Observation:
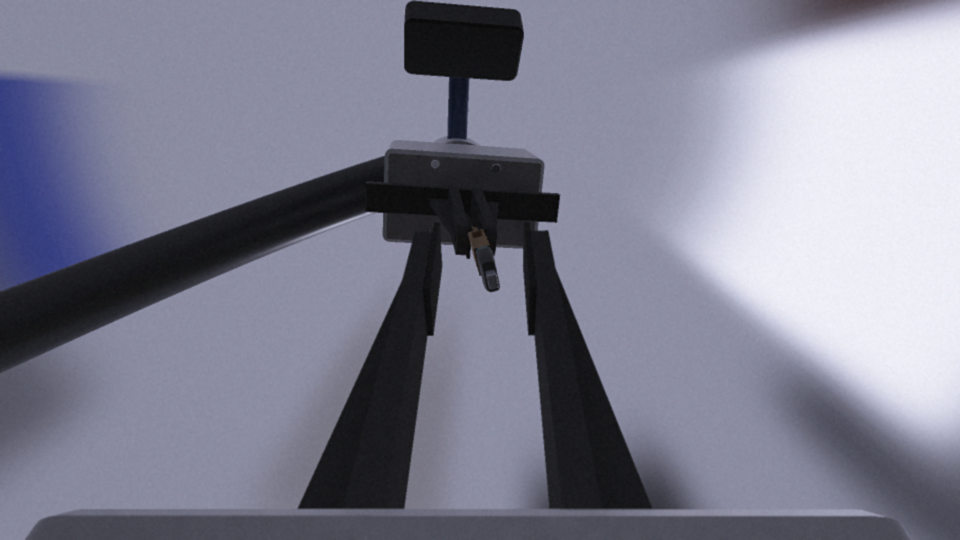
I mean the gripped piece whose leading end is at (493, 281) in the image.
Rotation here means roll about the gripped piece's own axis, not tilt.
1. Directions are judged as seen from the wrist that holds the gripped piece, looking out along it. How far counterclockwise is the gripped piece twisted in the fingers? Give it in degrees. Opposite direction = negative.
-16

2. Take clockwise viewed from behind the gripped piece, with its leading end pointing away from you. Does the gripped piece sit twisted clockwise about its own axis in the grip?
Yes
